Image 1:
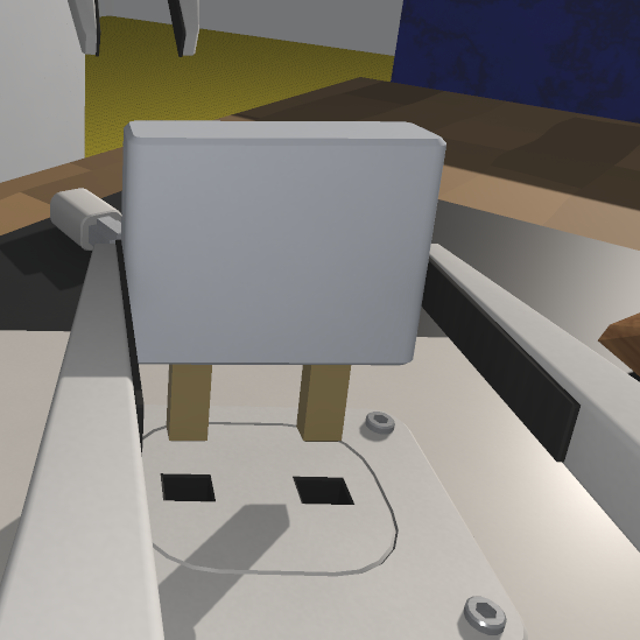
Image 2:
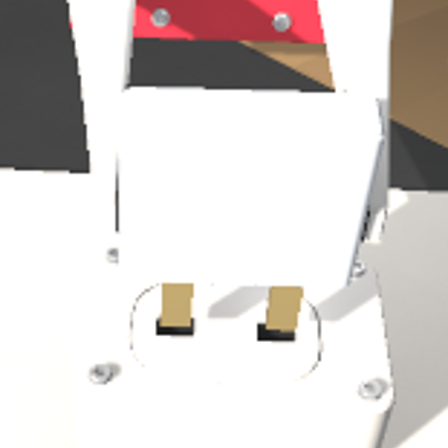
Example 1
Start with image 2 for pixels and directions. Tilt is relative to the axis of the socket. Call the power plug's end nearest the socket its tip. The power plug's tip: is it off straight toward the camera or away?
Away, by 4°.
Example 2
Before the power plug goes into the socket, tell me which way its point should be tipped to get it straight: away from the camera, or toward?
Toward
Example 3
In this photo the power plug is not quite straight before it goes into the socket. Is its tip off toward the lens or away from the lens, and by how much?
Away from the lens, 4°
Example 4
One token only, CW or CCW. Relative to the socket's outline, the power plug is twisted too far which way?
CCW
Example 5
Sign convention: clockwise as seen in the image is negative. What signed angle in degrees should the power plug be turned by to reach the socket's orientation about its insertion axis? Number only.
-2
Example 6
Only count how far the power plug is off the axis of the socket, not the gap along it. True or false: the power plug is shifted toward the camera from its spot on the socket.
True
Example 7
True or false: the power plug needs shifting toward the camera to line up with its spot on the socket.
False
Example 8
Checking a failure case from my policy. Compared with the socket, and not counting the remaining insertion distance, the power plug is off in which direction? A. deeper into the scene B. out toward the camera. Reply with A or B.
B
